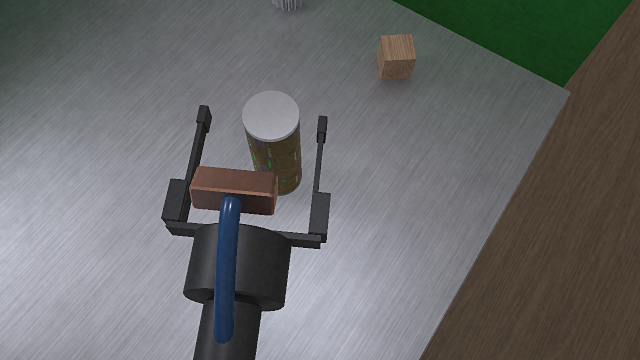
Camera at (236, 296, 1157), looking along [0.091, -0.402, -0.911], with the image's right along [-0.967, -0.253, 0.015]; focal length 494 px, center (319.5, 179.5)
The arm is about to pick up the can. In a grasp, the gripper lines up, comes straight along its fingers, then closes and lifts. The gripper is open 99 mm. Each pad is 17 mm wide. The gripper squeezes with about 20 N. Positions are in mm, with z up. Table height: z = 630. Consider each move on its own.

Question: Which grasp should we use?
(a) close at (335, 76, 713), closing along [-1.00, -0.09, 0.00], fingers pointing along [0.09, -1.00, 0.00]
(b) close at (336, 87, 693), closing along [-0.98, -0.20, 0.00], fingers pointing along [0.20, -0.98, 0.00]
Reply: (a)

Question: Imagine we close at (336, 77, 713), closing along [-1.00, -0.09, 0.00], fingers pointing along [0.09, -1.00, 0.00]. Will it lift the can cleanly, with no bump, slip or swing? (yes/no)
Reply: yes

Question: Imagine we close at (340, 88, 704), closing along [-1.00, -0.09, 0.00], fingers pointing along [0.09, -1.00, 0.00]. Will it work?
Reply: No

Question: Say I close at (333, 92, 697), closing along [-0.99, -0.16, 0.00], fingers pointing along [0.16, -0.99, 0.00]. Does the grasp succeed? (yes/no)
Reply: no

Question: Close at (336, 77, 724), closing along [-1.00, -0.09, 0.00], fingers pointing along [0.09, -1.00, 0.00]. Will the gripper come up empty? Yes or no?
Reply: No

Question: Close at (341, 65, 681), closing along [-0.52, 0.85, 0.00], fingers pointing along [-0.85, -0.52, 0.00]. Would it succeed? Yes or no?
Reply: Yes

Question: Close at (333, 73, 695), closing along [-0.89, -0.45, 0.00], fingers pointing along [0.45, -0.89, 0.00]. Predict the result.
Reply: It's held firmly, and lifts cleanly.
